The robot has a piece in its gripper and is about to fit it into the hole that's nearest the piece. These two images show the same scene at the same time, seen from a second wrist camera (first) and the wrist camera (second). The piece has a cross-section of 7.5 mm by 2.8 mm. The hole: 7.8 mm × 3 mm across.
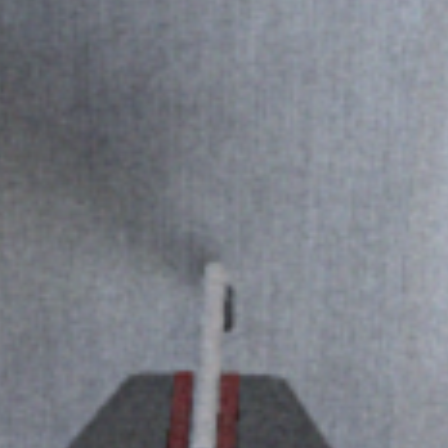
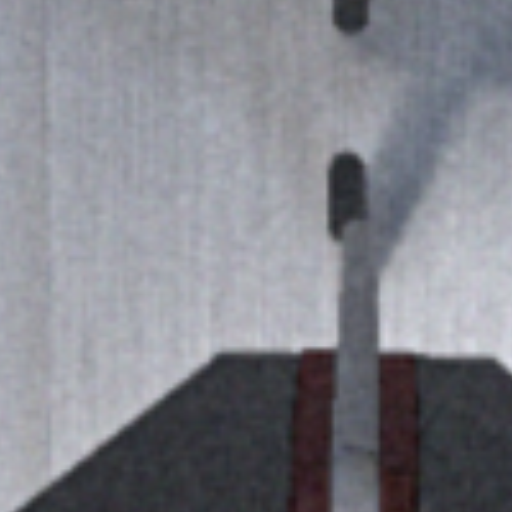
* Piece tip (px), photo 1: [214, 287]
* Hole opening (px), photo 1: [222, 308]
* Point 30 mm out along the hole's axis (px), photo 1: [263, 427]
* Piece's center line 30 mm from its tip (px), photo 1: [206, 406]
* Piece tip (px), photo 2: [359, 264]
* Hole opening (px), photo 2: [347, 198]
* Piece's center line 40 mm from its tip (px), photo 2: [354, 476]
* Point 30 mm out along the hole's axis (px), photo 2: [256, 319]
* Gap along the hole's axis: 2.6 mm
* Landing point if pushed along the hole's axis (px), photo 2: [365, 255]
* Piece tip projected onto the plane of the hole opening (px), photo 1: [211, 278]
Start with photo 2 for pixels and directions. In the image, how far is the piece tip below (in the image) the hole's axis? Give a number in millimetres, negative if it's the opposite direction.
4.6
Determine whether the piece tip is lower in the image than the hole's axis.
Yes
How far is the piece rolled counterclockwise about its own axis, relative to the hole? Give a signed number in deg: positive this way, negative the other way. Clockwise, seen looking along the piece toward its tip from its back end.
0
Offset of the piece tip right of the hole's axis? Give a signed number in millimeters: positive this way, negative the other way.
1.5
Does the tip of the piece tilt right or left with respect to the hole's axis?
Left
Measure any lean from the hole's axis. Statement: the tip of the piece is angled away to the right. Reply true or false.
false
